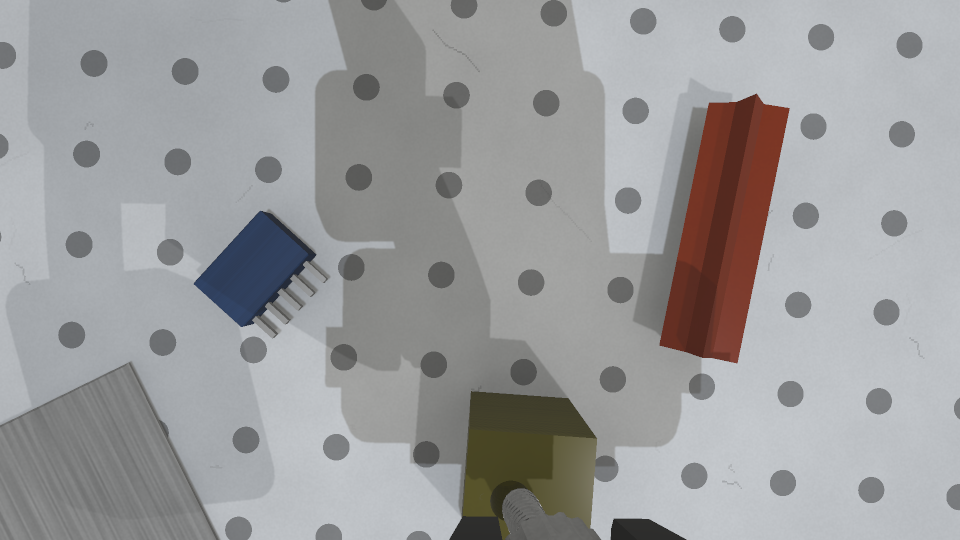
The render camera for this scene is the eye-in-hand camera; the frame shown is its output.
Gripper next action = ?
Tilt the gripped screw's tail end 8° left, pivoting on its leading end. Move the gripped screw 2 mm left and 1 mm towards the camera. Then guide it straight in.
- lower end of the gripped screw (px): (519,506)
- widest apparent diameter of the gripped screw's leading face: 38 px
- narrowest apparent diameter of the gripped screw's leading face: 35 px
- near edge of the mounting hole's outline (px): (507,480)
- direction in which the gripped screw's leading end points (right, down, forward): [-0.14, 0.05, 0.99]
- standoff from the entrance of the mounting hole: 2 mm
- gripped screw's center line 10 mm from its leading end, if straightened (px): (525,535)
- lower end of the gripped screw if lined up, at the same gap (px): (511,505)
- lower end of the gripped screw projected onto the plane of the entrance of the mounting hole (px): (519,502)
